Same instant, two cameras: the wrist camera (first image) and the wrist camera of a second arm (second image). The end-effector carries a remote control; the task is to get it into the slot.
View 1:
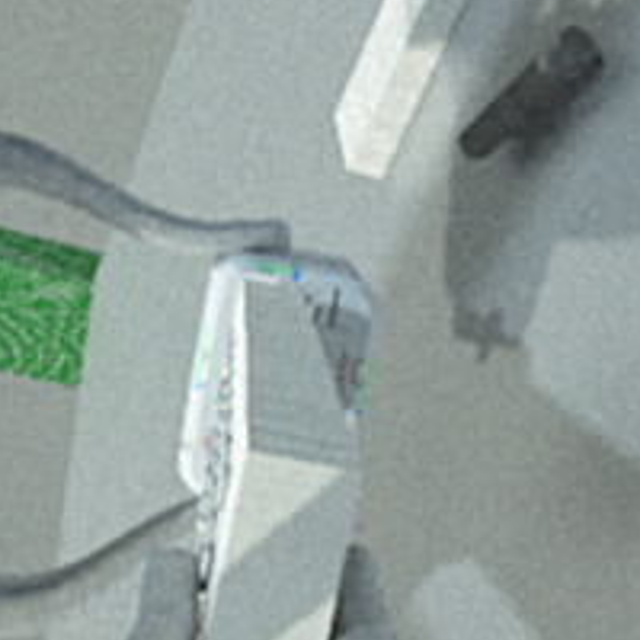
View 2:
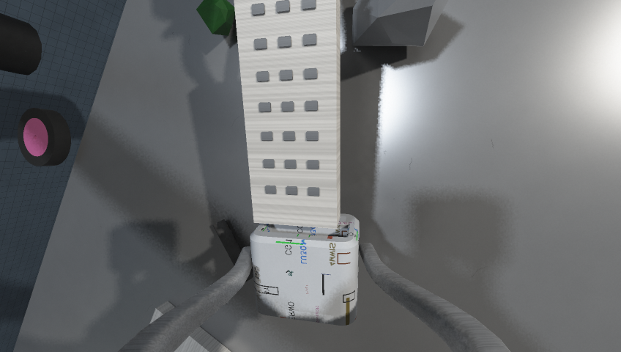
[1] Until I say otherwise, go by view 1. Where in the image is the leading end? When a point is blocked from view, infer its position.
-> (253, 377)
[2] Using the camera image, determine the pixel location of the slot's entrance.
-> (265, 388)
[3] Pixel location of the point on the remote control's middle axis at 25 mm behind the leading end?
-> (254, 408)
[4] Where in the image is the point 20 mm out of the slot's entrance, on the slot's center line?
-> (269, 413)
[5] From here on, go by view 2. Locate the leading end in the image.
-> (297, 220)
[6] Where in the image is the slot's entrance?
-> (305, 226)
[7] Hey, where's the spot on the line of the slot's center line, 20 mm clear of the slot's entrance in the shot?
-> (304, 188)
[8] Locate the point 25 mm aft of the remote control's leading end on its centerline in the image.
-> (295, 169)
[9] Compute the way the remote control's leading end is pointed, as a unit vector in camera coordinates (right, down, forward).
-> [0.03, 0.97, 0.26]
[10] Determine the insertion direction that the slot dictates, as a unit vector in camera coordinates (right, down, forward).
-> [0.03, 0.97, 0.25]
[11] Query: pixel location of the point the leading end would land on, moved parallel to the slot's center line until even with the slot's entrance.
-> (297, 229)
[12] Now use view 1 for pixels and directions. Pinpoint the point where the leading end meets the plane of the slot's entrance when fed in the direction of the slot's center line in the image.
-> (252, 371)
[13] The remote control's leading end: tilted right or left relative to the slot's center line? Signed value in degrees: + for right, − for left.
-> 0.6
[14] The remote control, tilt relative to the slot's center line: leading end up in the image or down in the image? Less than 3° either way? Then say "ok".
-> ok
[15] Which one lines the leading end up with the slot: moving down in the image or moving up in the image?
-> down
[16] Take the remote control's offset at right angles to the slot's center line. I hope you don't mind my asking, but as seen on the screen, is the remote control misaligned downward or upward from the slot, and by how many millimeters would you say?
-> Upward, 3.6 mm
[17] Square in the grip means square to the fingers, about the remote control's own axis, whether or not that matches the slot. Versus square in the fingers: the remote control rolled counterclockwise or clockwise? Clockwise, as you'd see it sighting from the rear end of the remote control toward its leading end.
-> clockwise
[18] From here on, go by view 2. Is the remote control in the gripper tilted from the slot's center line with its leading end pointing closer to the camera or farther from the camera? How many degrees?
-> 0.6° farther
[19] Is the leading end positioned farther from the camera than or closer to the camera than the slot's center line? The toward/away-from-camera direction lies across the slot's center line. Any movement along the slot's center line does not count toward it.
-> closer
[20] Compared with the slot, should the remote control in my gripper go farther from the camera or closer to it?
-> It should go farther from the camera.
